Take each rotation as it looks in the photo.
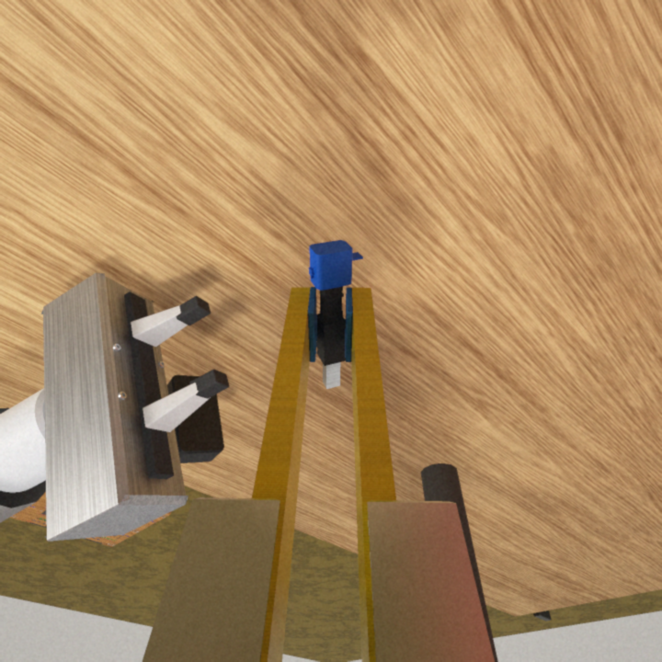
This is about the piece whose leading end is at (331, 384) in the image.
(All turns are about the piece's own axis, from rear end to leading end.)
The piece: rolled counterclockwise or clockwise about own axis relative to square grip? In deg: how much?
counterclockwise, 22°
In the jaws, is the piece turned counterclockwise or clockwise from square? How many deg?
counterclockwise, 22°
